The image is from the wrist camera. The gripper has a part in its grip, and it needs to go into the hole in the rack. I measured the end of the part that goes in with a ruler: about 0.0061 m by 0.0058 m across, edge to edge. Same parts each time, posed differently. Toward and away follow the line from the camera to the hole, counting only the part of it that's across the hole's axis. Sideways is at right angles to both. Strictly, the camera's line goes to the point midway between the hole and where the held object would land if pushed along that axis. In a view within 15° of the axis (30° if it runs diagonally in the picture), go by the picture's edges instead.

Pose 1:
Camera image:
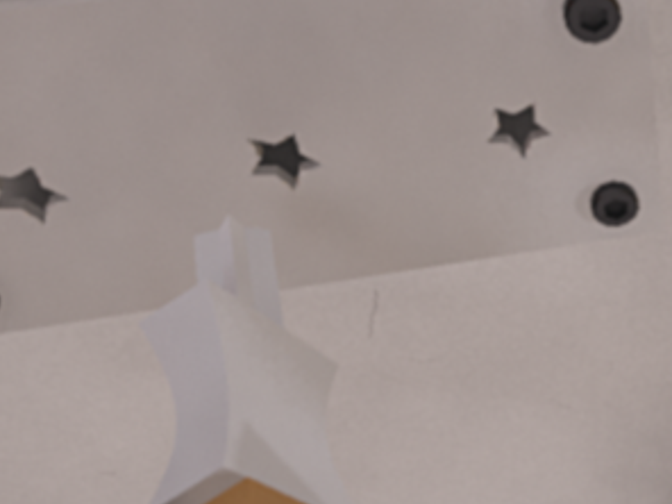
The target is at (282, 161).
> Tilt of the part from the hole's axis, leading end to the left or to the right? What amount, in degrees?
left, 10 degrees
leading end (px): (234, 240)

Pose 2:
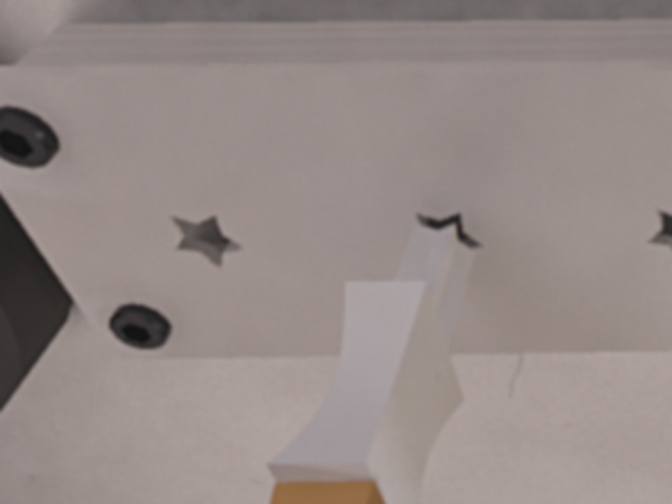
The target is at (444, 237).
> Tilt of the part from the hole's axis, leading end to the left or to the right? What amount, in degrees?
0 degrees
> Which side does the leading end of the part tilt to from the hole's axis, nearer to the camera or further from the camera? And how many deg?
0 degrees
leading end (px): (442, 244)

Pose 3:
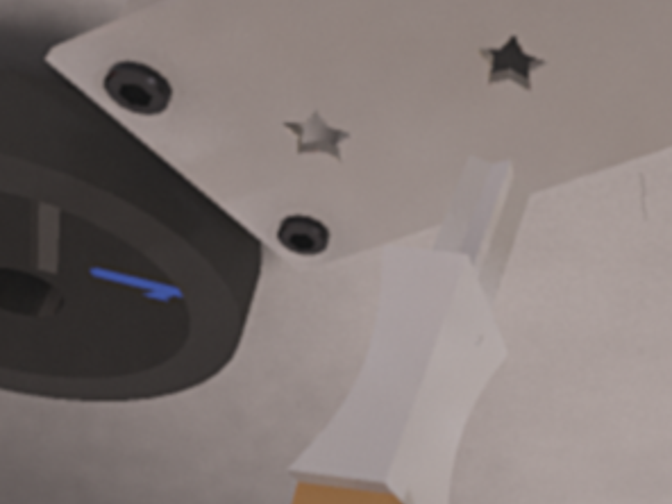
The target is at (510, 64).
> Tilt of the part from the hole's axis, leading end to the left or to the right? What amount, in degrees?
right, 10 degrees
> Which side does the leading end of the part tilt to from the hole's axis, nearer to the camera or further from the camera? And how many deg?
nearer, 8 degrees
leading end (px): (497, 176)

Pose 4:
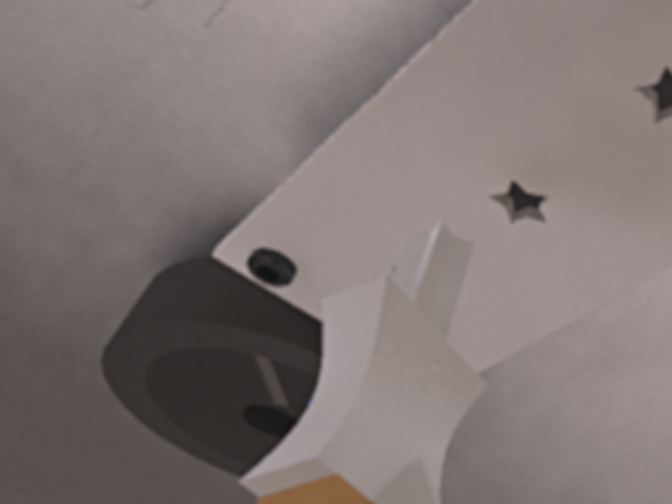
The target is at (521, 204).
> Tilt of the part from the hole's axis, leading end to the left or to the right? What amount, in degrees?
left, 4 degrees
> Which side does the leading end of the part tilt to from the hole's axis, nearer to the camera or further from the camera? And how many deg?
further, 10 degrees
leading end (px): (442, 244)

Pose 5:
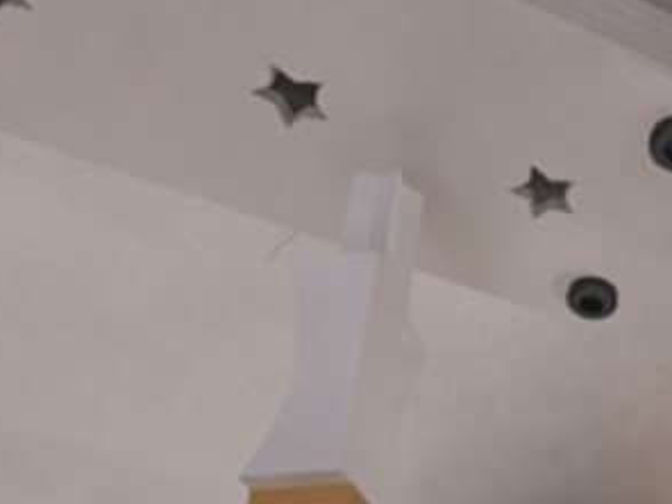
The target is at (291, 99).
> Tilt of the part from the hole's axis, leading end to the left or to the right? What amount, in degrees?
left, 9 degrees
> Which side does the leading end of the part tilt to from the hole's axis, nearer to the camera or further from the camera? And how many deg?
nearer, 2 degrees
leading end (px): (386, 189)

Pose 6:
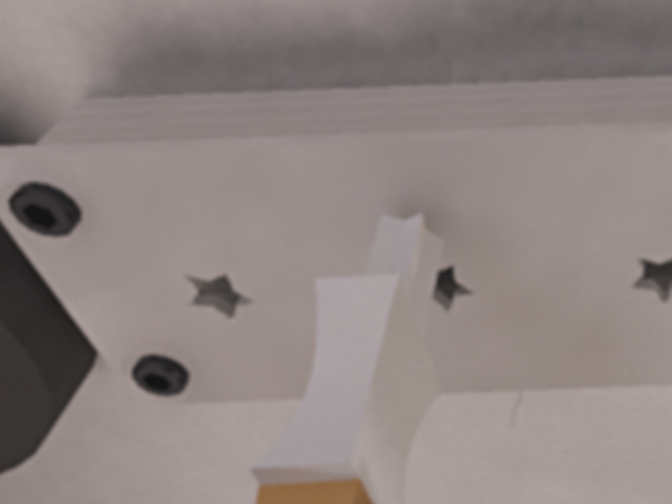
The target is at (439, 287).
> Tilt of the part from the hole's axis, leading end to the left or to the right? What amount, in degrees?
left, 4 degrees
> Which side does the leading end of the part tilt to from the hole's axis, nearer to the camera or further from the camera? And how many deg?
0 degrees
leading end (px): (409, 234)

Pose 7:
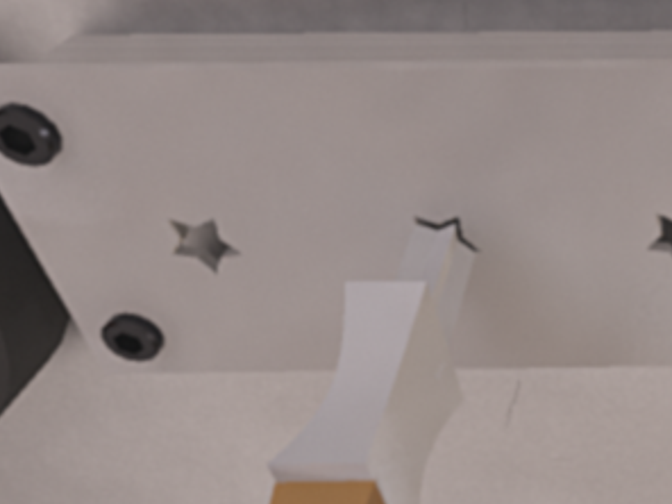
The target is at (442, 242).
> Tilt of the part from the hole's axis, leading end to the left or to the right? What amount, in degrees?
left, 3 degrees
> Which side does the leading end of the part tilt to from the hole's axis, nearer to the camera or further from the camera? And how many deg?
nearer, 5 degrees
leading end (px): (442, 244)
